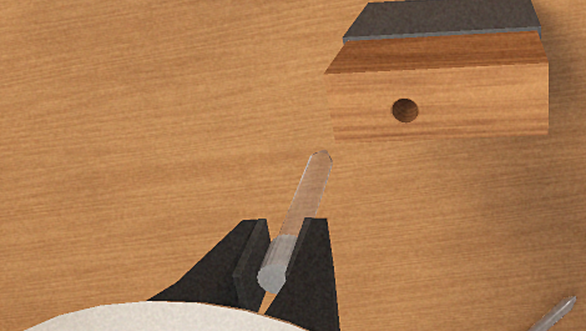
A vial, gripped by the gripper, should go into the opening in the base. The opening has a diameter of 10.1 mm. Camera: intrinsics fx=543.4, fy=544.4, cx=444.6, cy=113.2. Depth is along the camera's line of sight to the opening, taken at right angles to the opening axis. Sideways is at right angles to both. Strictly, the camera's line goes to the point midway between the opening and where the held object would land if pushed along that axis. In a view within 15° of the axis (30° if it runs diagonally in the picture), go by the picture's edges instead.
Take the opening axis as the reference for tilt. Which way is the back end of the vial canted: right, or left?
It's canted right.

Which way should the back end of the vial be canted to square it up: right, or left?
It should be canted left.

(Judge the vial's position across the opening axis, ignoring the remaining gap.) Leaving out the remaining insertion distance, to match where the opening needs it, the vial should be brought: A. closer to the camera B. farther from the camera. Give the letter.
A

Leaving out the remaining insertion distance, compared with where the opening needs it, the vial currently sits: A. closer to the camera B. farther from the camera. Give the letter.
B

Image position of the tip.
(324, 151)

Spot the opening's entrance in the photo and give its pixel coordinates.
(404, 111)

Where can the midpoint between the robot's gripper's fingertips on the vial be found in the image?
(290, 241)

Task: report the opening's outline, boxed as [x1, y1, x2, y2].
[391, 99, 418, 123]

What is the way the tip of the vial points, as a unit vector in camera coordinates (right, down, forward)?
[-0.01, -0.44, 0.90]

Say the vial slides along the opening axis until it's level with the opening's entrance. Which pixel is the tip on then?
(329, 142)

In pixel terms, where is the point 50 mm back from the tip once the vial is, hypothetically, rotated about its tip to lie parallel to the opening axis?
(282, 234)
